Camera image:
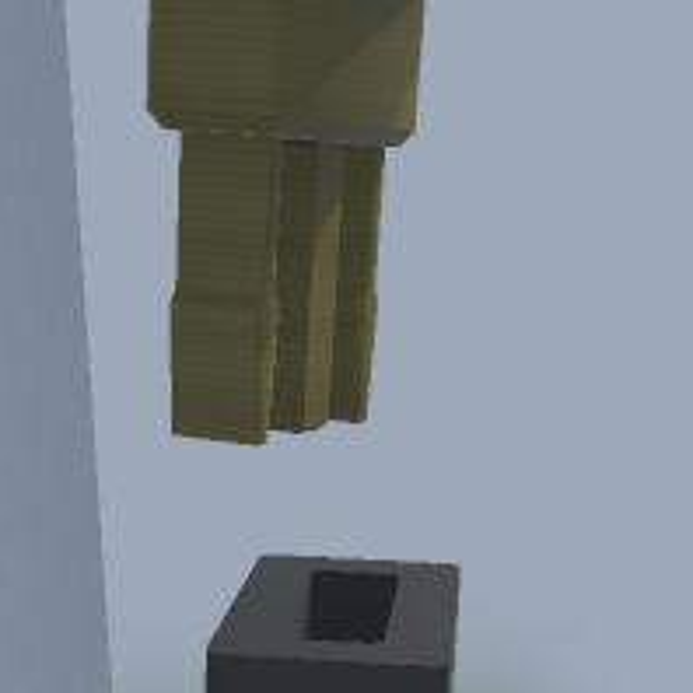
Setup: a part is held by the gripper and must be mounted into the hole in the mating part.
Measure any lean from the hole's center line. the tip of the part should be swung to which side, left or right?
right
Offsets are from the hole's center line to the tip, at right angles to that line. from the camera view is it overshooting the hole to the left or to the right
to the left
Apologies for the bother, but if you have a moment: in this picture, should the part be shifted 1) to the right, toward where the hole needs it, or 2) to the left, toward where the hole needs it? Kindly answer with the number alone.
1
